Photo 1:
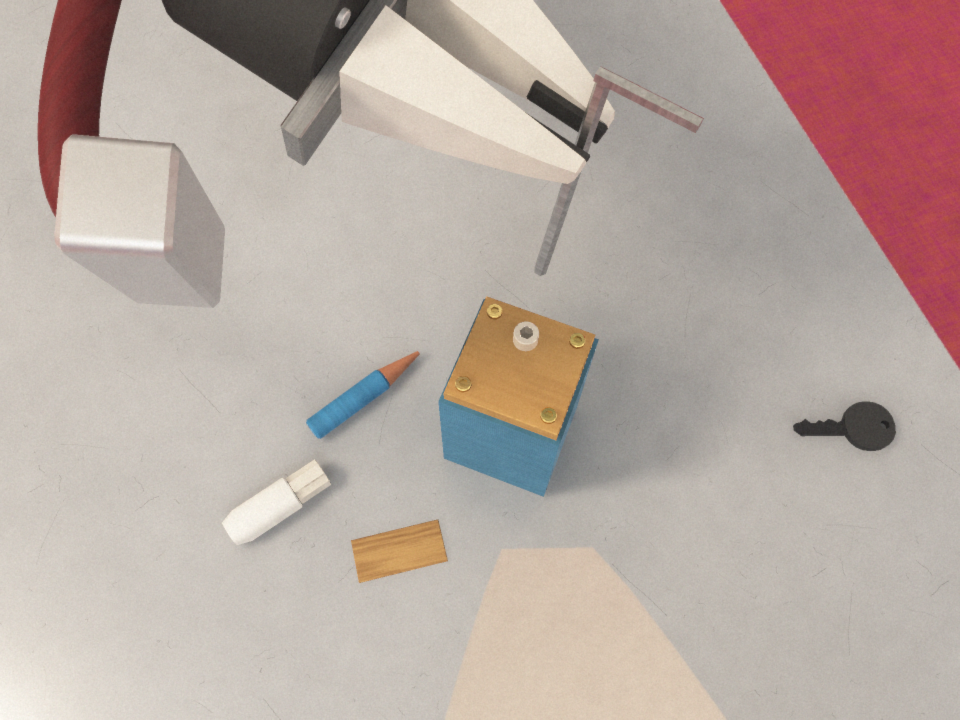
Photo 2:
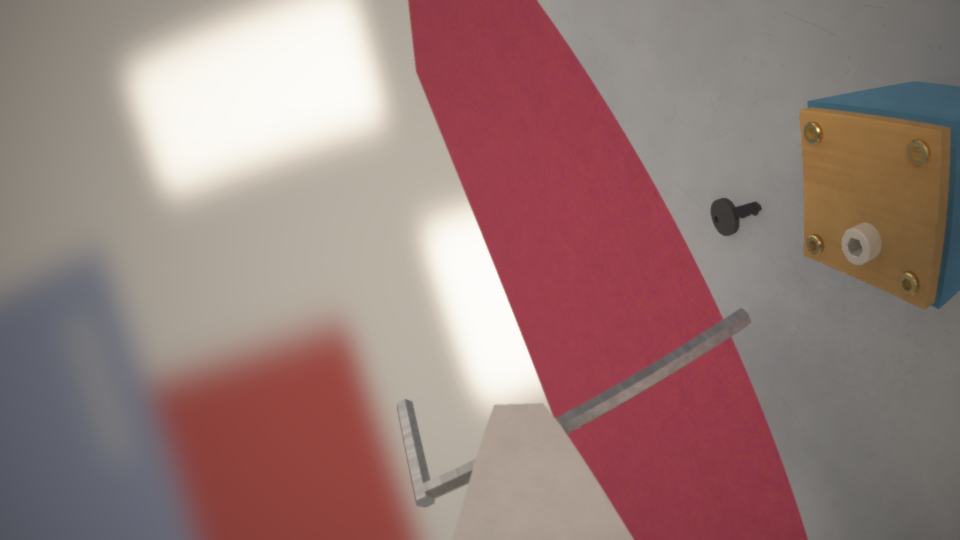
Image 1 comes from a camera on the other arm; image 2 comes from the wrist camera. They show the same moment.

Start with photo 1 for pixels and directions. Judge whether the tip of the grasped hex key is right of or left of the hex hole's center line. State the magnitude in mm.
Right, 2 mm
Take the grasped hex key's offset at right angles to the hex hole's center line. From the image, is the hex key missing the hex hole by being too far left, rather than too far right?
No
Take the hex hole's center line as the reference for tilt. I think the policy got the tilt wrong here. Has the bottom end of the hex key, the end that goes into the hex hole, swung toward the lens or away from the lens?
toward
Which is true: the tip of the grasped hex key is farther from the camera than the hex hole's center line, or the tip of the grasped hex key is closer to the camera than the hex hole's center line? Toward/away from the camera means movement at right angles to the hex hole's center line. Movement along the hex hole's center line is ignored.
Farther
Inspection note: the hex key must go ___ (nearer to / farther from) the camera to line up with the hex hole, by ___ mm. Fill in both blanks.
Nearer to, 4 mm
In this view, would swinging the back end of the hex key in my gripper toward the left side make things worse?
No
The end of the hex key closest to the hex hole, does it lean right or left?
It leans left.
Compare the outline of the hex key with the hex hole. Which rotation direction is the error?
Clockwise
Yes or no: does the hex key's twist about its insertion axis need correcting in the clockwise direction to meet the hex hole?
No
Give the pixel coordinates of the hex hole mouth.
[526, 332]
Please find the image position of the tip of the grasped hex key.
[539, 271]
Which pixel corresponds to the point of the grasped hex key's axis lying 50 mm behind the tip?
[578, 156]
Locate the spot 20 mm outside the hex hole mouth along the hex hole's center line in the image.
[529, 307]
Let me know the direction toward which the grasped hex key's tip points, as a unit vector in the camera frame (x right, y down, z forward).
[-0.15, 0.55, 0.82]
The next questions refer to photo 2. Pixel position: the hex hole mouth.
[854, 247]
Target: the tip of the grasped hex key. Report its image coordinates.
[745, 316]
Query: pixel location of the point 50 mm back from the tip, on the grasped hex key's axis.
[539, 438]
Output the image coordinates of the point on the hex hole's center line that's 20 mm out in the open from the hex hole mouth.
[806, 272]
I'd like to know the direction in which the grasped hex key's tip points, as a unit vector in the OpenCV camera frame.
[0.88, -0.47, -0.01]
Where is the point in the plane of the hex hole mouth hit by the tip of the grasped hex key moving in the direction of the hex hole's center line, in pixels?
[851, 260]
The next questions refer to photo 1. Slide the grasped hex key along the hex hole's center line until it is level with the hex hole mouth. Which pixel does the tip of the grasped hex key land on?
[532, 324]
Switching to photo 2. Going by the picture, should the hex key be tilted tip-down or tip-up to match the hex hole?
tip-down
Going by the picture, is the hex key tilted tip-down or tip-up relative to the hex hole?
tip-up
